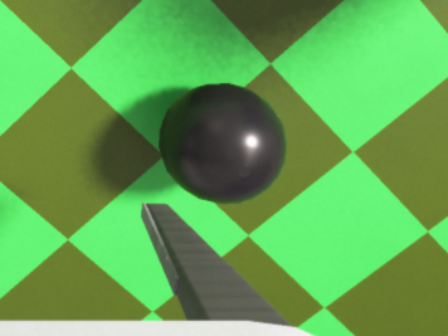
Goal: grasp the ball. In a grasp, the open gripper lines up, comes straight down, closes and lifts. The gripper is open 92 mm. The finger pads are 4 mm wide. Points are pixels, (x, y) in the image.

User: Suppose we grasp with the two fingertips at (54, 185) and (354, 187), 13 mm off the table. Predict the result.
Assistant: A finger catches its edge, and pushes it aside.
